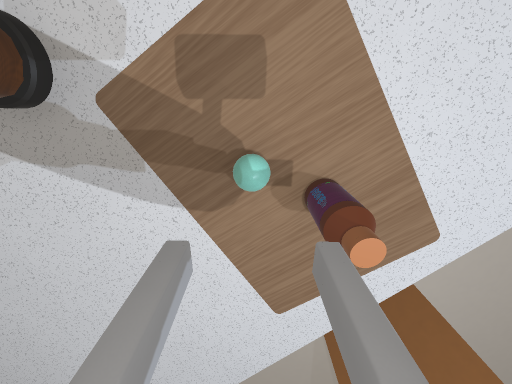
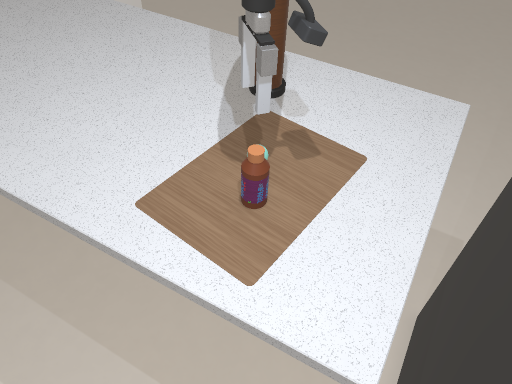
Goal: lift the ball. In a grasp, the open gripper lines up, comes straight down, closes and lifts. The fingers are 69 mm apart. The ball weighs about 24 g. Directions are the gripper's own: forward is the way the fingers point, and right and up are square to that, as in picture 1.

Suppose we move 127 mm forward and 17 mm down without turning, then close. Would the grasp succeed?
No

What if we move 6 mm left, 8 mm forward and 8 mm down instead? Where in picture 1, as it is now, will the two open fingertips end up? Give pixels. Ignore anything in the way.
(186, 259) and (299, 260)

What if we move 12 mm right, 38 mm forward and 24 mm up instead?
(221, 193) and (320, 194)

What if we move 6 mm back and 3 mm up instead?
(187, 259) and (317, 260)

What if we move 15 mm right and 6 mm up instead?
(217, 247) and (341, 248)

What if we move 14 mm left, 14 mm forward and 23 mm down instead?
(179, 271) and (283, 272)

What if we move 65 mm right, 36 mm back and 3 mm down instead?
(326, 321) and (491, 322)

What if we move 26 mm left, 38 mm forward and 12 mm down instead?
(172, 236) and (264, 237)
